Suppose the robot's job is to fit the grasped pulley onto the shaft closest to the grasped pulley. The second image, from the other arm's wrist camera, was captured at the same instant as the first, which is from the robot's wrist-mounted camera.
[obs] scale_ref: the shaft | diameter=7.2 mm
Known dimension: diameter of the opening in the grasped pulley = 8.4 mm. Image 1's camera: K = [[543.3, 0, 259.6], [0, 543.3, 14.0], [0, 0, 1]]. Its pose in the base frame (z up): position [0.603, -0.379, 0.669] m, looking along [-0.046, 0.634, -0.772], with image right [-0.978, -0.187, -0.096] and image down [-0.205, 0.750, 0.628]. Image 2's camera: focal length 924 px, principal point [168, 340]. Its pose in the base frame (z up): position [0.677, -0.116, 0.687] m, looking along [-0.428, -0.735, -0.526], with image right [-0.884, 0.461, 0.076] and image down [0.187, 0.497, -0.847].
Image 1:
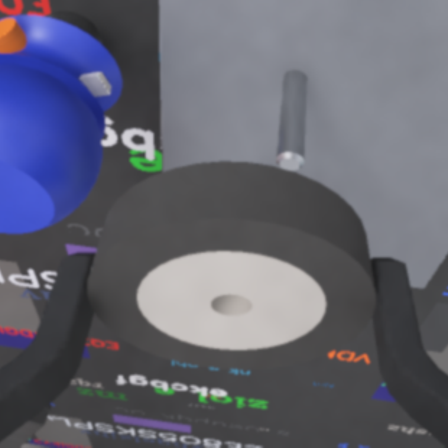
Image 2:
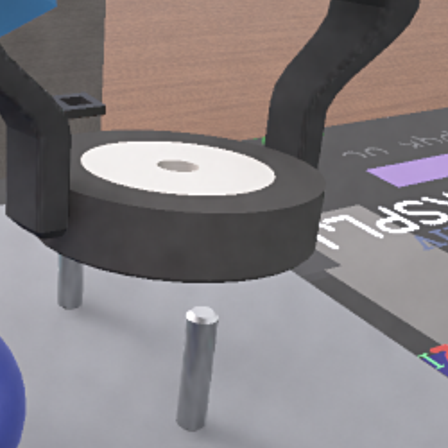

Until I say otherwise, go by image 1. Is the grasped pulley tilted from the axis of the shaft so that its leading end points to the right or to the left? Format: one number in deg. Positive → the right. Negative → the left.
-4
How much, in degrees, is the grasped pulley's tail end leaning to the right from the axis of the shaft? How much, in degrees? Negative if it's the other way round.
4
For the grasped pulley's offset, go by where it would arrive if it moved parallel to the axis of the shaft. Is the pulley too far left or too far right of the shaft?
left
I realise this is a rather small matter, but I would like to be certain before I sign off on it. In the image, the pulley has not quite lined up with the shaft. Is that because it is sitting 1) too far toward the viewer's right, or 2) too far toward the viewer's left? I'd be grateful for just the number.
2
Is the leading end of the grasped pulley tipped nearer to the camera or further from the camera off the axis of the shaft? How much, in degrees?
5° further
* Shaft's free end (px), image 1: [289, 164]
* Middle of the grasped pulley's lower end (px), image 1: [235, 245]
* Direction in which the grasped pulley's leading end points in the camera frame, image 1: [0.02, -0.57, 0.82]
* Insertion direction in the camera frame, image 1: [0.10, -0.63, 0.77]
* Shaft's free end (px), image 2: [203, 311]
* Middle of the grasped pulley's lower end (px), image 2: [172, 229]
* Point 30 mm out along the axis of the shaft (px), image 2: [217, 184]
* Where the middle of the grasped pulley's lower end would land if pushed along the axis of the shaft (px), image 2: [164, 324]
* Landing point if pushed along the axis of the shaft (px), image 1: [247, 160]
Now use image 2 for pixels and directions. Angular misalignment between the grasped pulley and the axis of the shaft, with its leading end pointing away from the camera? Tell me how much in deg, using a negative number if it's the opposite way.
-6
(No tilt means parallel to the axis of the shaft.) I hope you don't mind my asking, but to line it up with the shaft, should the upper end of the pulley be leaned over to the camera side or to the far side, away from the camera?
Camera side
